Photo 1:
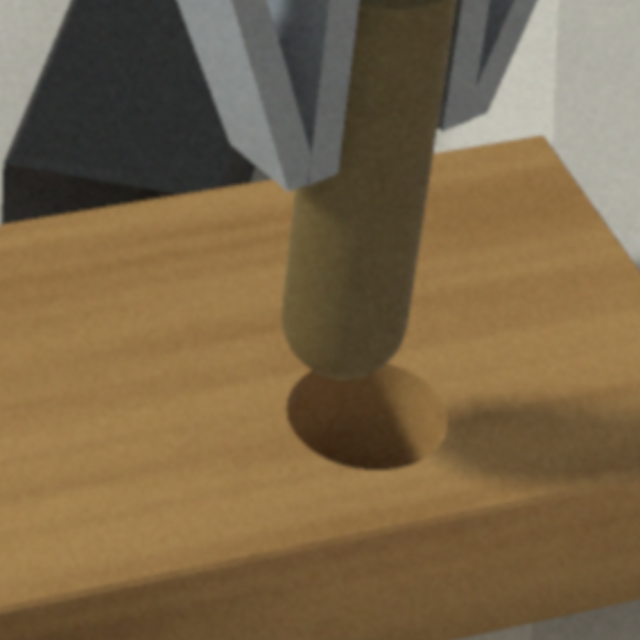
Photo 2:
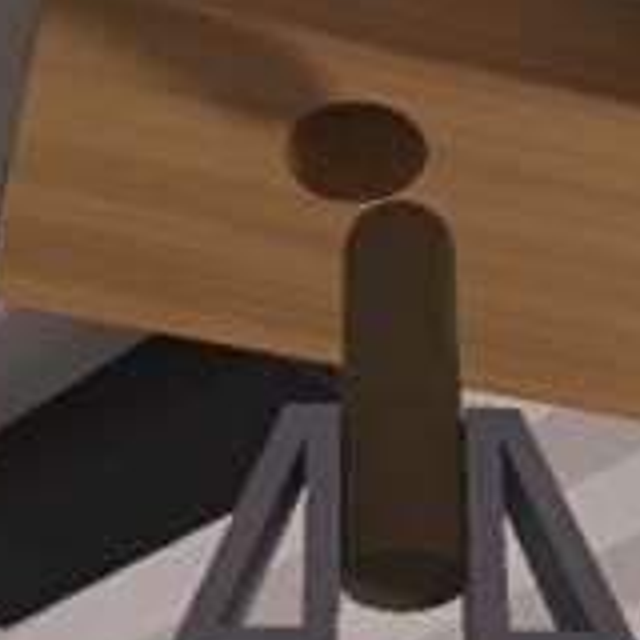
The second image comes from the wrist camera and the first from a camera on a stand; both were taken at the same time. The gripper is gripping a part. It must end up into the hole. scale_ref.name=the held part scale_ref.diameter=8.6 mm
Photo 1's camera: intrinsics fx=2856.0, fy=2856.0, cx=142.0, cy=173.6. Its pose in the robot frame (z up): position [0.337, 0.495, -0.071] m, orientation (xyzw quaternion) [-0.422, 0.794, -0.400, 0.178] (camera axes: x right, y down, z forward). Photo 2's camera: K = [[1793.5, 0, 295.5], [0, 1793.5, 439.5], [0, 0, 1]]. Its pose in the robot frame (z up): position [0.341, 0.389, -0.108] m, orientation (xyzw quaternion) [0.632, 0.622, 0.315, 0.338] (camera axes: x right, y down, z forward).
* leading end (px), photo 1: (338, 362)
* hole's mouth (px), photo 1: (367, 413)
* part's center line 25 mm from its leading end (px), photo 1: (377, 68)
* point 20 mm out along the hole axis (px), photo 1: (398, 192)
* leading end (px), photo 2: (398, 215)
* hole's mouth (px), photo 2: (355, 153)
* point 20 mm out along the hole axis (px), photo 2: (354, 354)
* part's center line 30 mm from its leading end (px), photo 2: (403, 548)
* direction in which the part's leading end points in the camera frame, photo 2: [0.02, -0.82, 0.57]
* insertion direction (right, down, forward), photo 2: [0.02, -0.82, 0.57]
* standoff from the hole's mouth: 6.4 mm
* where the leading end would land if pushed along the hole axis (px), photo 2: (397, 154)
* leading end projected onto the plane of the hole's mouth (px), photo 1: (329, 430)
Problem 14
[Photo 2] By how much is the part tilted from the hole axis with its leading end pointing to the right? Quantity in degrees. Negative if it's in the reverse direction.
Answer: 0
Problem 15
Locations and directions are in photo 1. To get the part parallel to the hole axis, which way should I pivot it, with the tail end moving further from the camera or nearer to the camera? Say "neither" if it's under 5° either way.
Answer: neither
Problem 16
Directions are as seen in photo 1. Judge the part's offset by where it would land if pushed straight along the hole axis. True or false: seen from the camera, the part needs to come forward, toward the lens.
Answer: False
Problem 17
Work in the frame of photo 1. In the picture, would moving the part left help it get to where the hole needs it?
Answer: No
